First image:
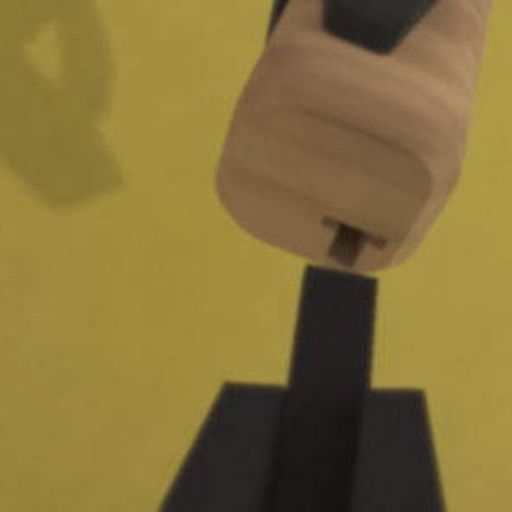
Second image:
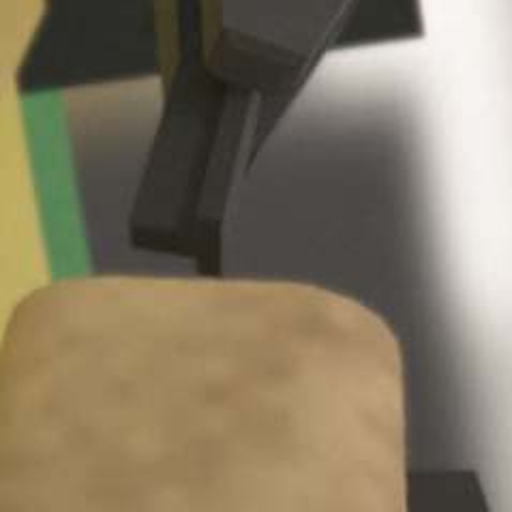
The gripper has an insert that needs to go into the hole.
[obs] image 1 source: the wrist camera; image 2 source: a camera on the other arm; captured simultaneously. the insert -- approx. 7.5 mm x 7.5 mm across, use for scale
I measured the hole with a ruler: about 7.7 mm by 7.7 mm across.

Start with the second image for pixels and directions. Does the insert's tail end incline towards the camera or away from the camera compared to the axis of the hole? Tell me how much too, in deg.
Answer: 8° towards
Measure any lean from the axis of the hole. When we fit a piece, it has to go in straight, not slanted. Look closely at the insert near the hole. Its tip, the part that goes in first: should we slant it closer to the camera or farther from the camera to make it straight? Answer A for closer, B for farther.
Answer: A
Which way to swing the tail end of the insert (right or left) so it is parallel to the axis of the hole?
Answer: Left
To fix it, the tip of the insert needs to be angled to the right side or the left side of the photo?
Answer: It needs to be angled to the right side.
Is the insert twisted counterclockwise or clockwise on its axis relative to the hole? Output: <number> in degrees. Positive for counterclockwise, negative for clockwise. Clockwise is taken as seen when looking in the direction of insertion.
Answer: +6
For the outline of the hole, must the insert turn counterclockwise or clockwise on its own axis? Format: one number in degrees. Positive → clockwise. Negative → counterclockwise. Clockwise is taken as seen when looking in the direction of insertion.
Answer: +6
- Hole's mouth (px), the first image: [346, 246]
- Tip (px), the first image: [335, 291]
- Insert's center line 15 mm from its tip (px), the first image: [321, 413]
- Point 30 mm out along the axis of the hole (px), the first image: [277, 483]
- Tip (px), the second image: [174, 244]
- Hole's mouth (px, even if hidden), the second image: [113, 324]
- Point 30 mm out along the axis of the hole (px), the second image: [168, 81]
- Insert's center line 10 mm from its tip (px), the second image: [199, 152]
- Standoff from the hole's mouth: 8.8 mm
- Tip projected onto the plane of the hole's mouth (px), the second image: [159, 329]
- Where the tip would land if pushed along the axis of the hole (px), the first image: [353, 229]
